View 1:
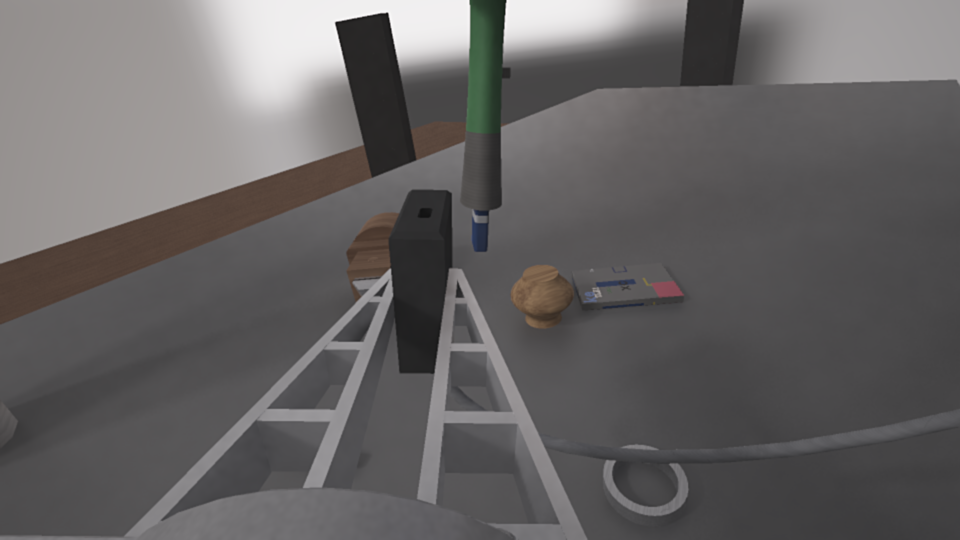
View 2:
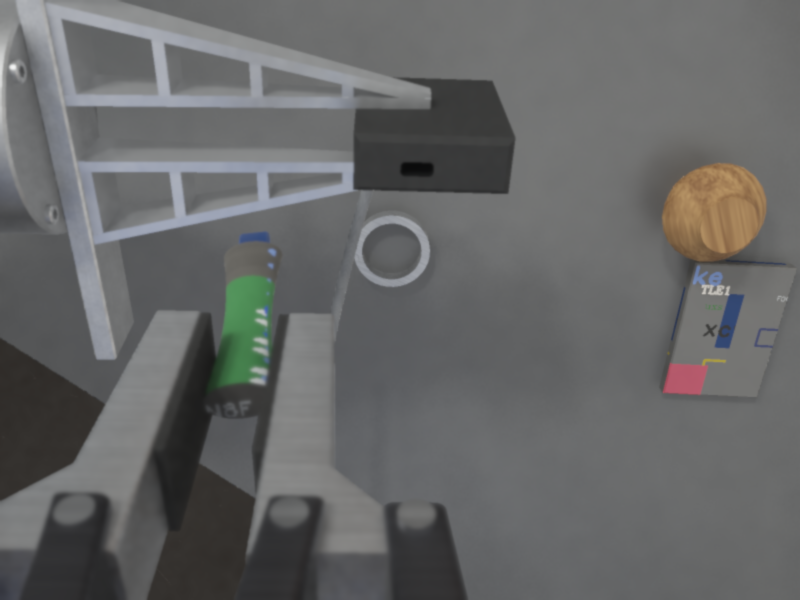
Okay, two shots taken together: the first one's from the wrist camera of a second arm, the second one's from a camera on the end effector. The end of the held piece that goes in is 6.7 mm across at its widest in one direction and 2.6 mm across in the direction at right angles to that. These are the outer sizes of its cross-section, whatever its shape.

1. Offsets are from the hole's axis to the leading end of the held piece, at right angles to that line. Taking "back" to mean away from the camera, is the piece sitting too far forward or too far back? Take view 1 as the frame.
too far forward
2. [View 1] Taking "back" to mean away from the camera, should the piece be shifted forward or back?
back
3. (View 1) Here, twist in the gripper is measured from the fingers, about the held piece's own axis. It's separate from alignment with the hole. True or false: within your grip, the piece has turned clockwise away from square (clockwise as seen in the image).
False
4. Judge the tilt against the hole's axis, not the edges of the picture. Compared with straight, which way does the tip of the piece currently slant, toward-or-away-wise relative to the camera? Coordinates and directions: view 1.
Toward the camera
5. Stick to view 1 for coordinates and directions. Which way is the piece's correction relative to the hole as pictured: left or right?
Left
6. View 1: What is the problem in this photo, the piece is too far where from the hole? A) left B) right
B
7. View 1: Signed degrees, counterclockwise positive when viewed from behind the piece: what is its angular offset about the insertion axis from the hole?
+5
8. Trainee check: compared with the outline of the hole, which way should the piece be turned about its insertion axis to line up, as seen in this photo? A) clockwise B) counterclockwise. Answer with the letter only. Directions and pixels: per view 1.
A
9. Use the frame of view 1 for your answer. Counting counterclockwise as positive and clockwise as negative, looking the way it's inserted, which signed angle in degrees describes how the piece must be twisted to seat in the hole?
-5°
